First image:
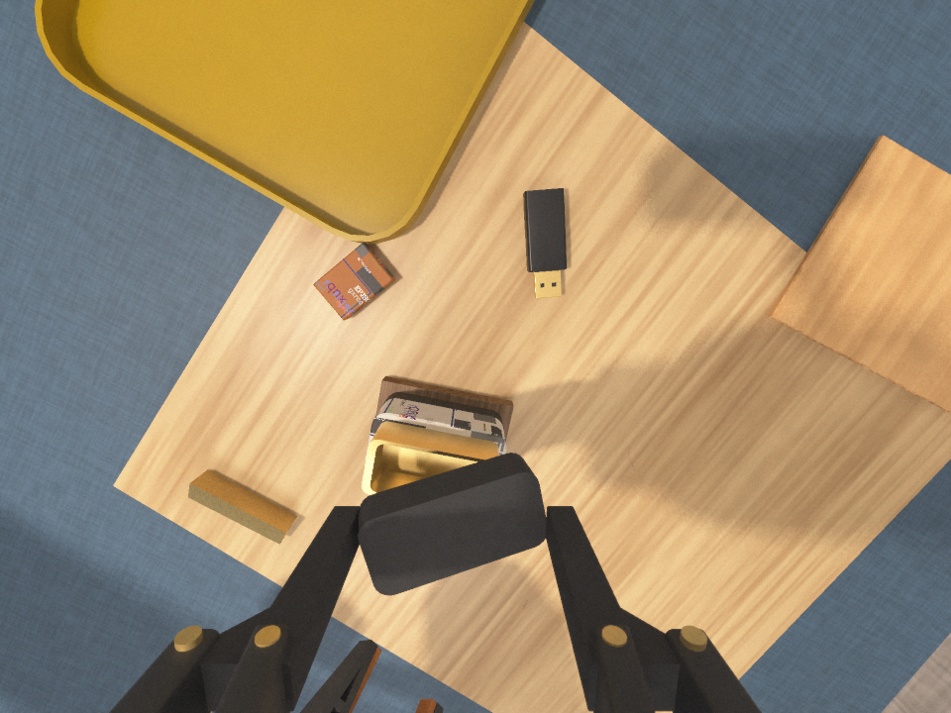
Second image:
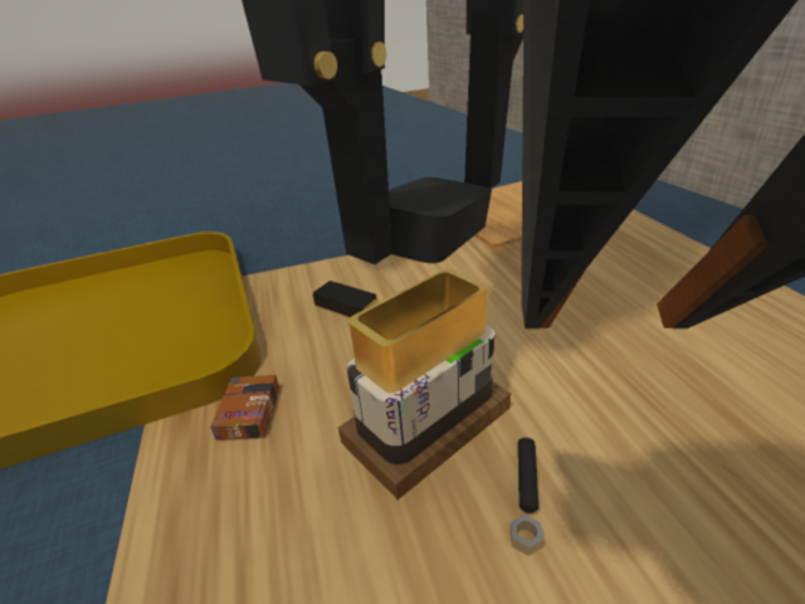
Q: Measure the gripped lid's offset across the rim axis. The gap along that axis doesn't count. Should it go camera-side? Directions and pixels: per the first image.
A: No.
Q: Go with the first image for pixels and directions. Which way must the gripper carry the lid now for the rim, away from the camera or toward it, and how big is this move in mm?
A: Away from the camera, 2 mm.
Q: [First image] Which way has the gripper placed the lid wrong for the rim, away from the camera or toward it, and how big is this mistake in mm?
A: Toward the camera, 2 mm.
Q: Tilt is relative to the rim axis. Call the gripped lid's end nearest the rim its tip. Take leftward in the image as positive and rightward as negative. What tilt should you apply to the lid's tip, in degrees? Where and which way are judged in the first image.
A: -12°
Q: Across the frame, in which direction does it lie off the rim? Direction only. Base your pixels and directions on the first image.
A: right
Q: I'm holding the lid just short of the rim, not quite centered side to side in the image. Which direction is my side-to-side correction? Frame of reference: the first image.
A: Leftward.
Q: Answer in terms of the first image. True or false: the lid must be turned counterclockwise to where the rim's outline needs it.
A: False
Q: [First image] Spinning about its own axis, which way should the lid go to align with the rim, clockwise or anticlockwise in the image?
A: It should go clockwise.
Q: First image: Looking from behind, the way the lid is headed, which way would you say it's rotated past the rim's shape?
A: Counterclockwise.
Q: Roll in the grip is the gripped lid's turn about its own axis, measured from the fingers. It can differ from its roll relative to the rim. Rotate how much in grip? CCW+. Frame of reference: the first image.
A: -12°
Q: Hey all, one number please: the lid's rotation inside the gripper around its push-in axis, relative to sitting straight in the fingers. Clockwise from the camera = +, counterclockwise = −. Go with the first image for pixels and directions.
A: -12°
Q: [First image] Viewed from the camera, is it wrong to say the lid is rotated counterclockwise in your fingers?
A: No
